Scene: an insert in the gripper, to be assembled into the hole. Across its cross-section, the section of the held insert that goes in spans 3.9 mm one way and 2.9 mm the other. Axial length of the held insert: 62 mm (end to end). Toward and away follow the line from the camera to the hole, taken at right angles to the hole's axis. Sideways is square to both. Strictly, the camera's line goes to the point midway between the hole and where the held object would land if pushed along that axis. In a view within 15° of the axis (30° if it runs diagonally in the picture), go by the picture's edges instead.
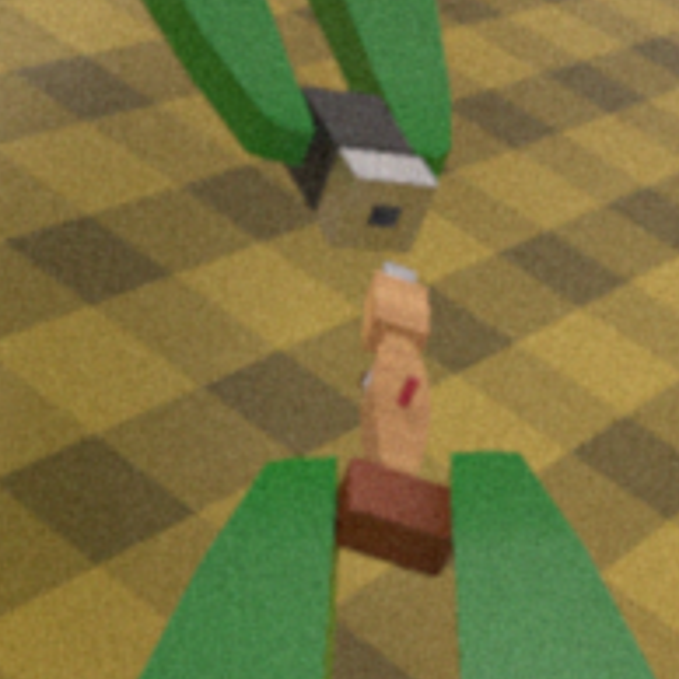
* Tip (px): [395, 276]
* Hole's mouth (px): [384, 216]
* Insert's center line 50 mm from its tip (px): [395, 480]
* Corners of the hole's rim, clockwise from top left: [373, 204], [403, 207], [394, 228], [365, 225]
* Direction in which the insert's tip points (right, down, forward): [0.00, -0.49, 0.87]
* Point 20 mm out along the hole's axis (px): [441, 309]
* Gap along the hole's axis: 11.6 mm
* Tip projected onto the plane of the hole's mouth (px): [363, 222]
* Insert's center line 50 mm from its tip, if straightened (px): [563, 556]

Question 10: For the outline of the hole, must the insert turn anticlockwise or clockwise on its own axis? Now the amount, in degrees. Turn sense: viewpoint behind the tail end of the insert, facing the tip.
Hard to tell from this view: somewhere between 7 degrees clockwise and 29 degrees anticlockwise. I'd look again from closer, or from another side.

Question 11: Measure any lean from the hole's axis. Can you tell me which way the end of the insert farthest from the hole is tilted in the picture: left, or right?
Left

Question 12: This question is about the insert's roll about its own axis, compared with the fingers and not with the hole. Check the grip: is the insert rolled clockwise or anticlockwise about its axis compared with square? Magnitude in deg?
Can't tell exactly from this view: somewhere between 48 degrees clockwise and 12 degrees clockwise. I'd look again from closer, or from another side.

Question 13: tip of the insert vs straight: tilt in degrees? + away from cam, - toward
+23°
